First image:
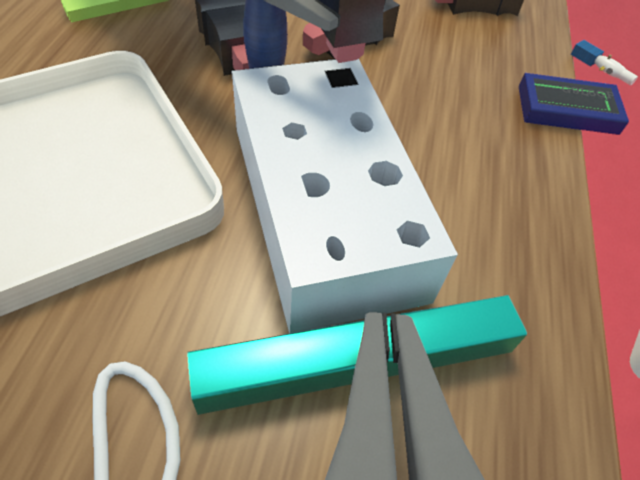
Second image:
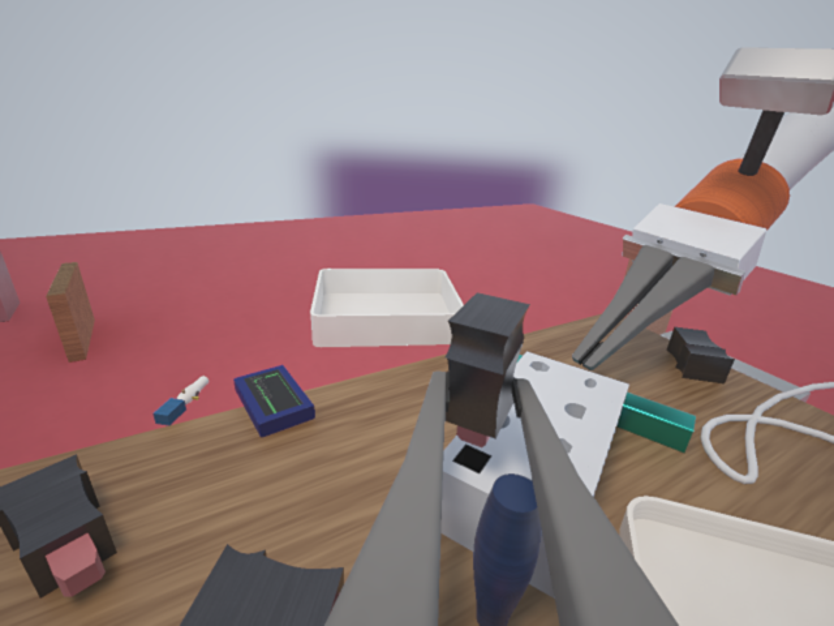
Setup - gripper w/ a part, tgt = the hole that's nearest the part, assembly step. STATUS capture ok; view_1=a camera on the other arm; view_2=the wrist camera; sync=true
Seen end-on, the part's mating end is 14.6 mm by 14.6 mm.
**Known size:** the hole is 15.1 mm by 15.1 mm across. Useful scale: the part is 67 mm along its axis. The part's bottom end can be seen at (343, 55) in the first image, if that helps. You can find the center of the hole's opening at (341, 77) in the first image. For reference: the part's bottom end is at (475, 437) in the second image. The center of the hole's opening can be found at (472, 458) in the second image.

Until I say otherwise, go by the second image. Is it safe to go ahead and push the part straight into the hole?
No. Turn the part 6° clockwise, as seen from its tail end. Then guide it straight in.

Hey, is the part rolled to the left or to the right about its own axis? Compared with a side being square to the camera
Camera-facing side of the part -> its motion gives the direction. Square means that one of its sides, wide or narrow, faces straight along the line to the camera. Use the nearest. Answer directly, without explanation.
left

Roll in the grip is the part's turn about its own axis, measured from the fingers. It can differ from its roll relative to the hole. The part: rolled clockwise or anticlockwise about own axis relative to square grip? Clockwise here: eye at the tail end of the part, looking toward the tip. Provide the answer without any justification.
clockwise
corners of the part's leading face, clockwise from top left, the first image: (330, 51), (349, 48), (357, 60), (338, 63)
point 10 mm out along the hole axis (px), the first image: (343, 61)
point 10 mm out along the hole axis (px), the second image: (474, 442)
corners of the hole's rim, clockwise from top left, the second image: (465, 443), (492, 455), (479, 474), (451, 461)
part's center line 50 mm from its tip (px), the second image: (486, 348)
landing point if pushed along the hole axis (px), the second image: (472, 458)
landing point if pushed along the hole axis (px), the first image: (341, 77)
